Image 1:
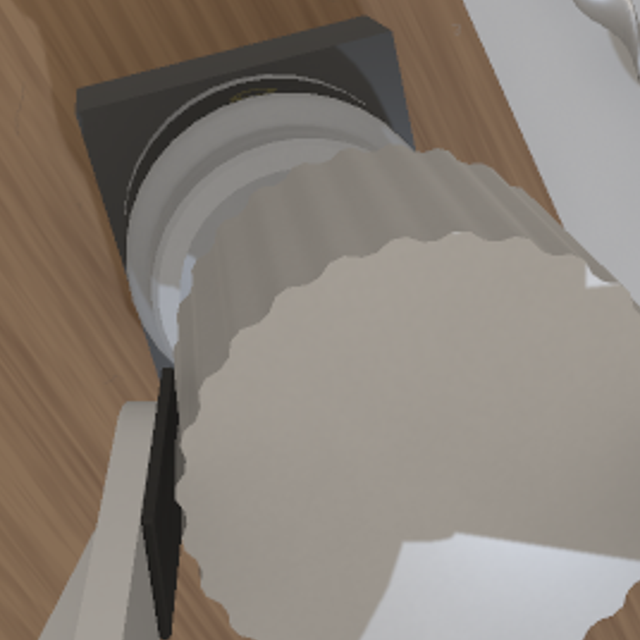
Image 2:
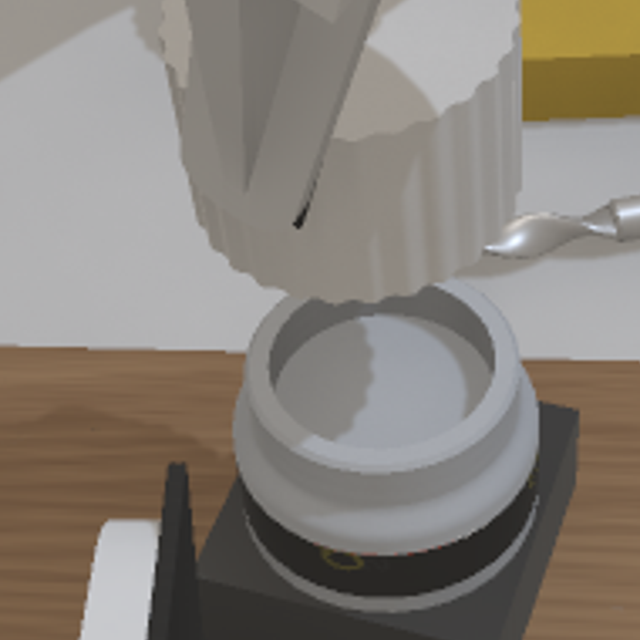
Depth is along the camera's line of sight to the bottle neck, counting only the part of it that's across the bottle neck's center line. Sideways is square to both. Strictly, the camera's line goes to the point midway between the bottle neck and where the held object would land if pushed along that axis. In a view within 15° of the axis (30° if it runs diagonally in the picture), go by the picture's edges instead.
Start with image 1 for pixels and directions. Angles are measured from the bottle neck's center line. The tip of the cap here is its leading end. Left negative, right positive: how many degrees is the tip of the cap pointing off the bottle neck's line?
3°

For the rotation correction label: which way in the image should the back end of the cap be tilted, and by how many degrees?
Right, 3°

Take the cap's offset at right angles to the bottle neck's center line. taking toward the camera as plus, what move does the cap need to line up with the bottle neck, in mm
-3 mm

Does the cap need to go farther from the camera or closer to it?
Farther from the camera, by 3 mm.

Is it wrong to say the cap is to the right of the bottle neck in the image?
No

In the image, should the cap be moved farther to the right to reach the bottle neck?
No

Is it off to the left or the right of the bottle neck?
right
